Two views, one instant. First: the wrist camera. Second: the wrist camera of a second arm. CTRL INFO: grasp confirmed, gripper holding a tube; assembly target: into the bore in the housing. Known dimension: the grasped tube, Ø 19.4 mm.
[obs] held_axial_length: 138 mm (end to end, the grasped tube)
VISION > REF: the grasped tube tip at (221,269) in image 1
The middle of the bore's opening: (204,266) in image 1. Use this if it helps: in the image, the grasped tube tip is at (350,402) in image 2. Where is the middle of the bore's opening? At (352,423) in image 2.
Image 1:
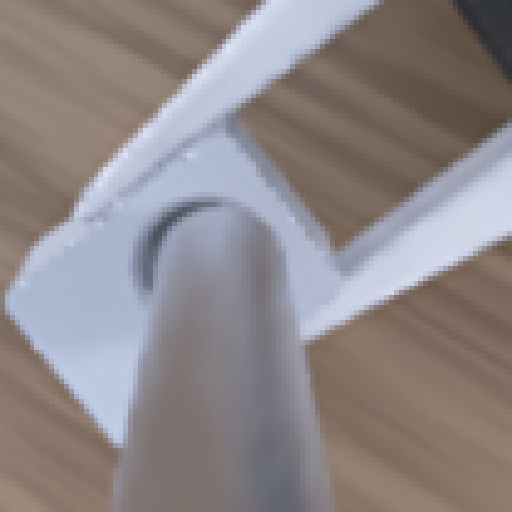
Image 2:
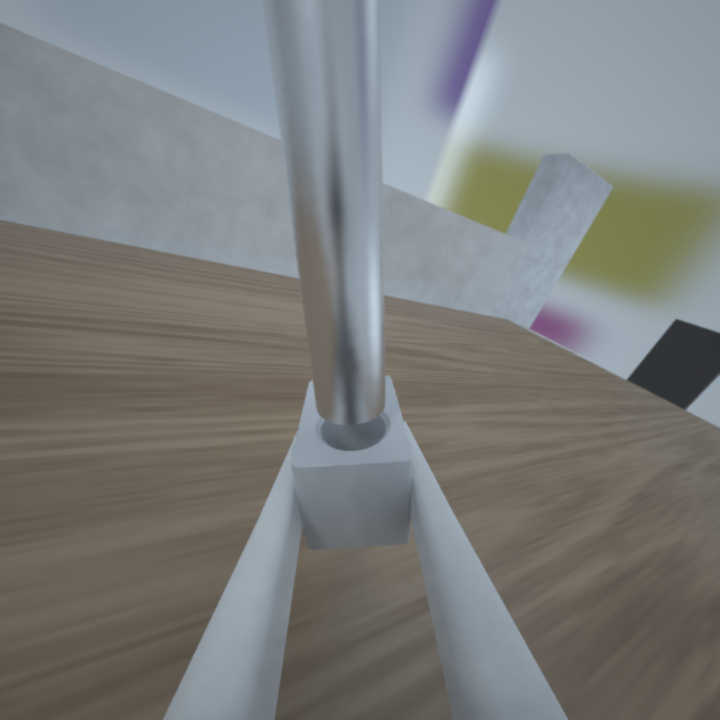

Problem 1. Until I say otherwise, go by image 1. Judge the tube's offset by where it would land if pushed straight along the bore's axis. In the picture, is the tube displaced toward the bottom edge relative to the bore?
No
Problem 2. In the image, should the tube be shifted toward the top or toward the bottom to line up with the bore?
Toward the bottom
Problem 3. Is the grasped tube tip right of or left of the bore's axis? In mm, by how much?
Right, 3 mm
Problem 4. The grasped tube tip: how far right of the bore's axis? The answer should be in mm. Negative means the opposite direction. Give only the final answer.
3
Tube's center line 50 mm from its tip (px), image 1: (222,372)
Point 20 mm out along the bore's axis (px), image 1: (202,299)
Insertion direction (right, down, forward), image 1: [-0.01, -0.17, 0.98]
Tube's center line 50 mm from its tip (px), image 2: (336,203)
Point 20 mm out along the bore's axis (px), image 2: (348,365)
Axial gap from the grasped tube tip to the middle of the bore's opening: 10 mm
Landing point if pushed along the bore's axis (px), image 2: (352,431)
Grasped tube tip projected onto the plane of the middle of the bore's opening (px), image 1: (221,254)
